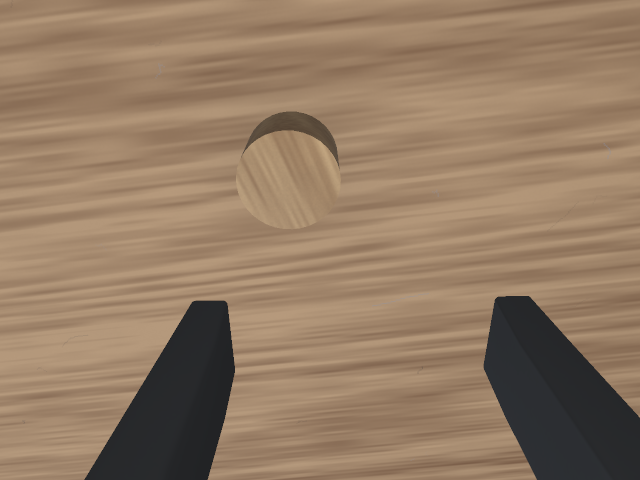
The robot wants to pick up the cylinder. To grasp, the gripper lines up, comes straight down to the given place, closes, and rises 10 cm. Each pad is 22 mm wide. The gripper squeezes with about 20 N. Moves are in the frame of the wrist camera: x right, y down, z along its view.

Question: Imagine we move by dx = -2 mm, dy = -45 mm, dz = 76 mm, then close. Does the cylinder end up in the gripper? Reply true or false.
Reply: false

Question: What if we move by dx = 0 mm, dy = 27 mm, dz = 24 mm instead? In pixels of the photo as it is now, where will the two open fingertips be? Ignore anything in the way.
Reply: (246, 418) and (460, 415)

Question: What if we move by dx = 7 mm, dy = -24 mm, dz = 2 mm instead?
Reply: (264, 236) and (515, 233)

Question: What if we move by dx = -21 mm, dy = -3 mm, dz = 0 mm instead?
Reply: (141, 327) and (398, 323)

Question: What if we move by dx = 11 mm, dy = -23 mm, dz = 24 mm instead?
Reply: (285, 242) and (499, 239)

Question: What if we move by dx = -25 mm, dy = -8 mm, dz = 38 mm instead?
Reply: (172, 289) and (367, 286)

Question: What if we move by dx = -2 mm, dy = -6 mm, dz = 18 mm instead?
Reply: (234, 303) and (458, 300)

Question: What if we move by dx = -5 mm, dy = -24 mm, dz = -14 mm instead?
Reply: (193, 239) and (486, 234)
